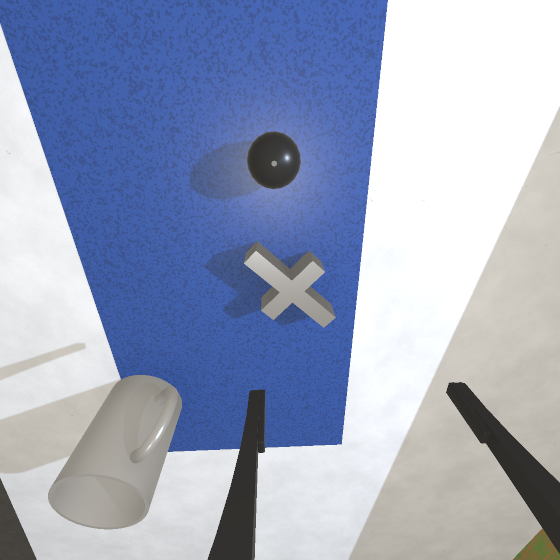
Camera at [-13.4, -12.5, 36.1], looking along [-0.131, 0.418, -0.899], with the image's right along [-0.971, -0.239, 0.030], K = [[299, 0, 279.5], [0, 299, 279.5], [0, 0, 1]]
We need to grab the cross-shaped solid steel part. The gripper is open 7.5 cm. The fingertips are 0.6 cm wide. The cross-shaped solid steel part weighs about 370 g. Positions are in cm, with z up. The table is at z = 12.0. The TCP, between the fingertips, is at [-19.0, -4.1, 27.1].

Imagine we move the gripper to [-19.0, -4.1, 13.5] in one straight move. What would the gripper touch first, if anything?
The cross-shaped solid steel part

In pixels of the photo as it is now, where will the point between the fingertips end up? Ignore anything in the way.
[313, 262]

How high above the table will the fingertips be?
1.5 cm

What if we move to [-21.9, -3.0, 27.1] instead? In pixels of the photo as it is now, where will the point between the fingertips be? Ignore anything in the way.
[409, 419]

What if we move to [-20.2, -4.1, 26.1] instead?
[375, 377]

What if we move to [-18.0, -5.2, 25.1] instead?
[332, 335]

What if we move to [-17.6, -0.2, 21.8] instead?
[291, 366]

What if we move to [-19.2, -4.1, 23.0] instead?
[339, 331]

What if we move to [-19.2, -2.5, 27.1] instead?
[348, 418]

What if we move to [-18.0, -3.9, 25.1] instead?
[322, 356]

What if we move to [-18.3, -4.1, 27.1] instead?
[340, 387]
